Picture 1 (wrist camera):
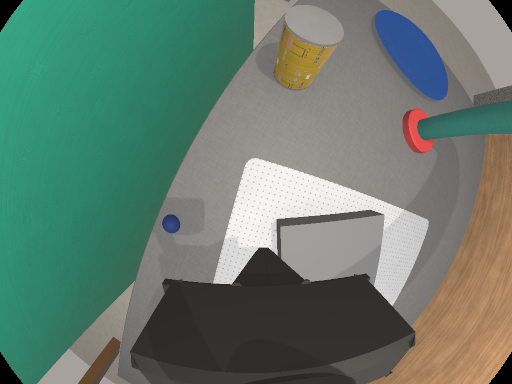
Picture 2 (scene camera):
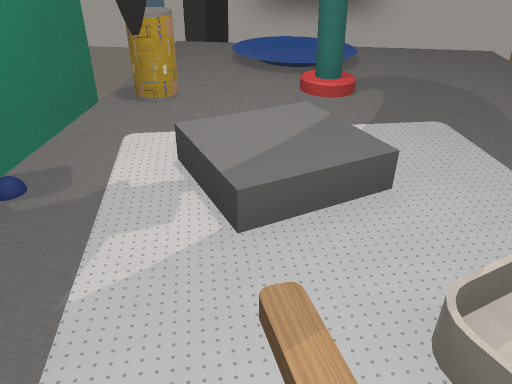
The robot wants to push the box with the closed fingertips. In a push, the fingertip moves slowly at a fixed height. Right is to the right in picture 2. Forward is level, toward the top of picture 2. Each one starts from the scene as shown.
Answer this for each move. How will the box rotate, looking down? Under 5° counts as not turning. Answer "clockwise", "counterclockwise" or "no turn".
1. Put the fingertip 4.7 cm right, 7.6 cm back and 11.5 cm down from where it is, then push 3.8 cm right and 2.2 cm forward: no turn
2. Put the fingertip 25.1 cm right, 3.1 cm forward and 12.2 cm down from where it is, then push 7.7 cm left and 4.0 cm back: no turn
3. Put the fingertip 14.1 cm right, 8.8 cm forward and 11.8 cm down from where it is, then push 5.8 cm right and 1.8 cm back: clockwise
